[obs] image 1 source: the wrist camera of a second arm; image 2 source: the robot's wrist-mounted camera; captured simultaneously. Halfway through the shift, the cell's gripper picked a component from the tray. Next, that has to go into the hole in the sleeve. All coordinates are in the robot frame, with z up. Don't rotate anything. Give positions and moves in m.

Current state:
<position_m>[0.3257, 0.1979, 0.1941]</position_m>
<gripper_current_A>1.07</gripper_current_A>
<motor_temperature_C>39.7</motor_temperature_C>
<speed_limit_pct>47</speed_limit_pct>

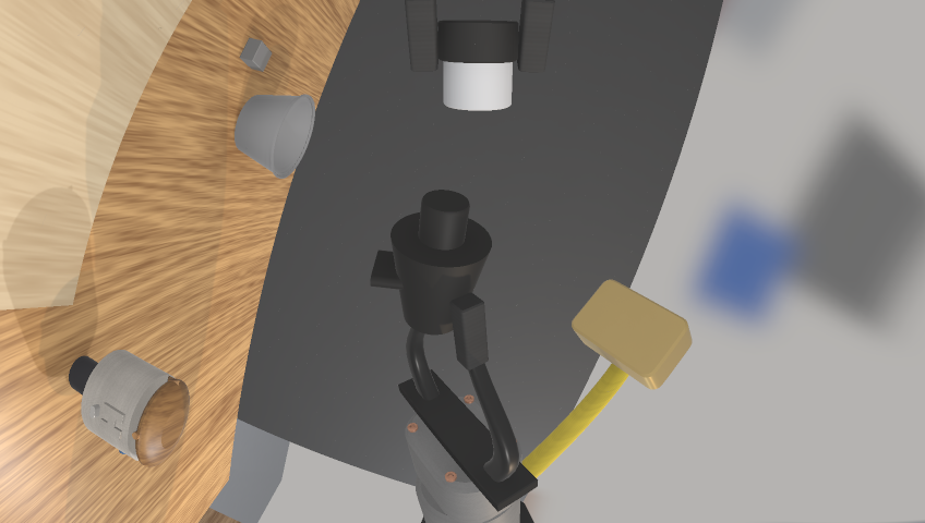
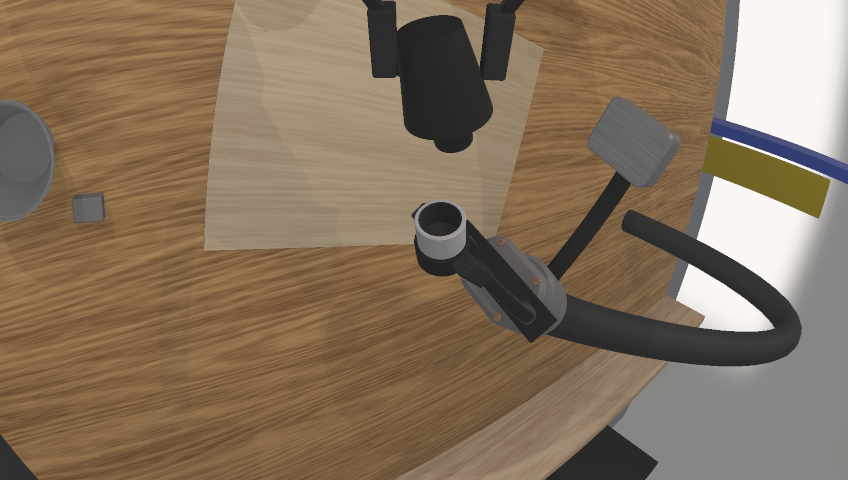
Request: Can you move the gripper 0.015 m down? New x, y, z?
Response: [0.3257, 0.1979, 0.1791]

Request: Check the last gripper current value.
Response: 1.07 A
